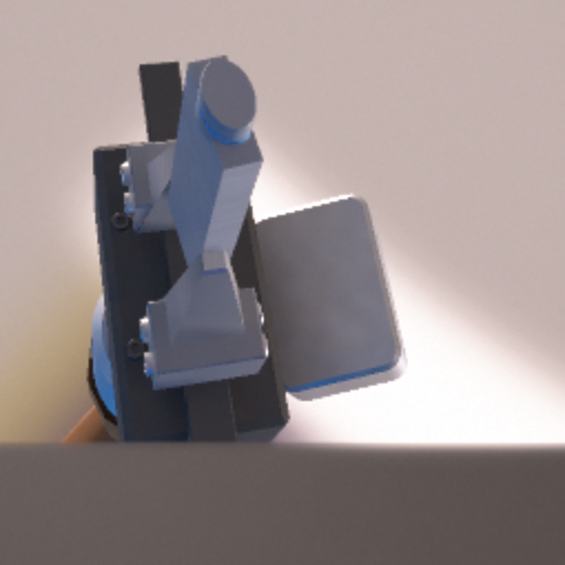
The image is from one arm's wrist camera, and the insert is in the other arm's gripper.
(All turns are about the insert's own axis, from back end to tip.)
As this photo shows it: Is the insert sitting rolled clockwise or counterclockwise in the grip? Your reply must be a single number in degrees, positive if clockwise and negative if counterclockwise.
-8
